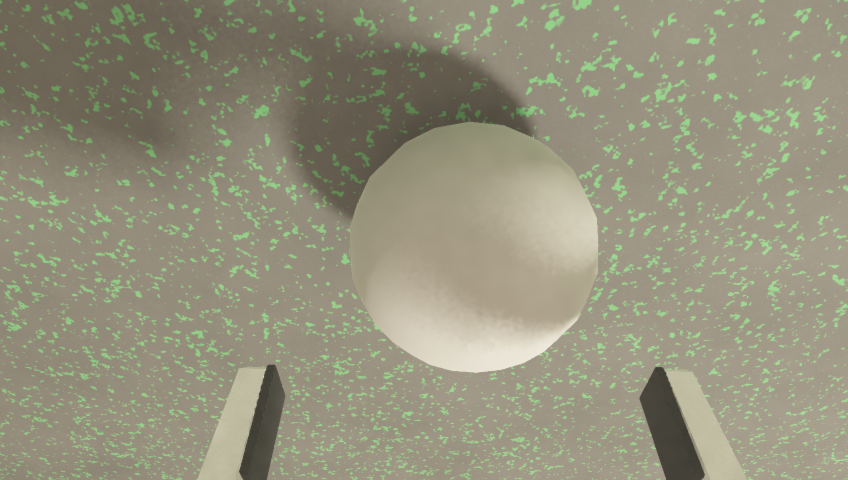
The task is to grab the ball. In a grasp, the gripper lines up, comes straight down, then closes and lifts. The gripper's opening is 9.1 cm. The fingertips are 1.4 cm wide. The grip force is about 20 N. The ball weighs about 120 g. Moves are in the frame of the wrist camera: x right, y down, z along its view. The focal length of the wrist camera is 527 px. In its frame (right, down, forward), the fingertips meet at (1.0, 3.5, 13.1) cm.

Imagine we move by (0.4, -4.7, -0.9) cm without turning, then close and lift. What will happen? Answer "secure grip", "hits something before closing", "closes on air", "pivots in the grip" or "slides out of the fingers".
slides out of the fingers
